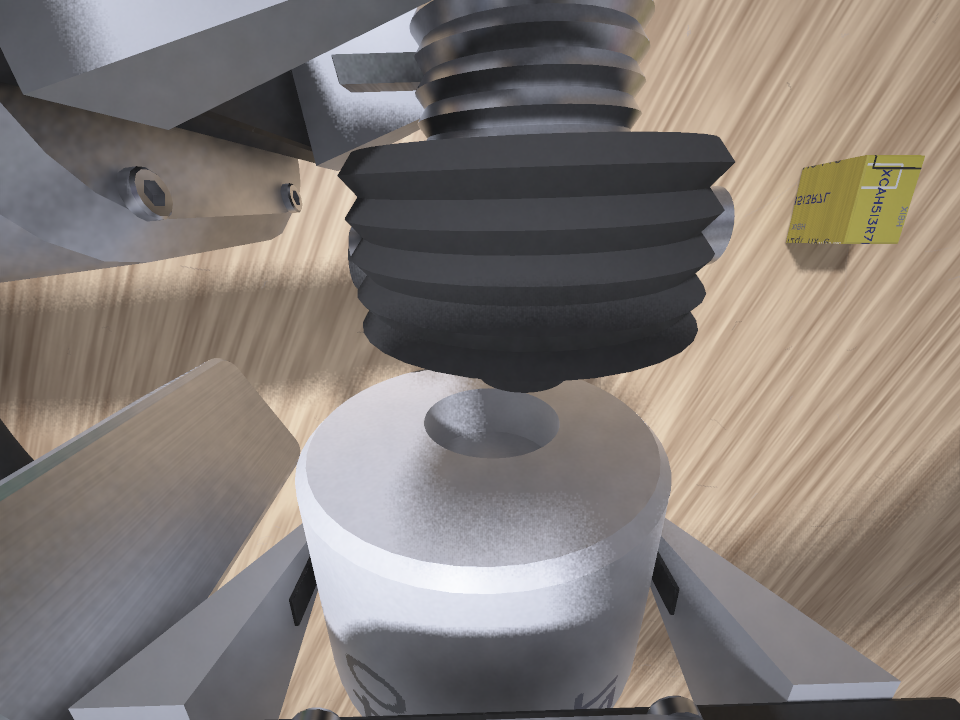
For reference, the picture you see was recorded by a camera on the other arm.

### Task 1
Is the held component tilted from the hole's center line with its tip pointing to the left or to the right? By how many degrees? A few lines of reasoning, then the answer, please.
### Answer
Tip at [521, 370]
30 mm back along its center line: [525, 184]
If it were straight, that would be at [528, 184]
The difference has a component of 3.7 px to the left
At about 6.91 px/mm, that's 3.7 / 6.91 = 0.5 mm
Its rear end leans asin(0.5 / 30) = 1° that way, so its tip points to the right
Answer: 1 deg right
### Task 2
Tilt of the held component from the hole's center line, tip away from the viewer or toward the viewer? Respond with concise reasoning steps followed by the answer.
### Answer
If it were straight, the held component would be seen about 67° from end-on
It's seen about 63° from end-on
Its rear end leans 67 - 63 = 4° toward the viewer, so its tip points away from the viewer
Answer: Away
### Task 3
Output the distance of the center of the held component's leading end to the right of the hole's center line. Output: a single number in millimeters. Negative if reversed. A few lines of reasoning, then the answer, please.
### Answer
Tip at [521, 370], hole at [491, 417]
Gap along the axis ≈ 12.0 mm
Pushed straight in, it lands at [519, 429]
Its miss has a component of 28.5 px to the right
Scale that way ≈ 5.19 px/mm
Offset = 28.5 / 5.19 = 5.5 mm
Answer: +5.5
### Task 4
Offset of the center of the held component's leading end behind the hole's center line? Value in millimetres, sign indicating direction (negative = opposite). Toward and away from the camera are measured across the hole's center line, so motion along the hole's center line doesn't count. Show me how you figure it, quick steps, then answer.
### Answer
Tip at [521, 370], hole at [491, 417]
Gap along the axis ≈ 12.0 mm
Pushed straight in, it lands at [519, 429]
Its miss has a component of 10.7 px toward the viewer
Scale that way ≈ 2.71 px/mm
Offset = 10.7 / 2.71 = 3.9 mm
Answer: -3.9
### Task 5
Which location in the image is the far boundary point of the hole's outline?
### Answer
[493, 388]
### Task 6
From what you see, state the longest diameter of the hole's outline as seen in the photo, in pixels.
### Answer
135
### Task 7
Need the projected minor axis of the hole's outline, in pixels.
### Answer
70
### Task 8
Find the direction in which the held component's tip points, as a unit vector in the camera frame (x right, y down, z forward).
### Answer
[0.03, 0.90, 0.43]
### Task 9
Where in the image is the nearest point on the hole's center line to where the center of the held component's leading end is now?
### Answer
[491, 361]
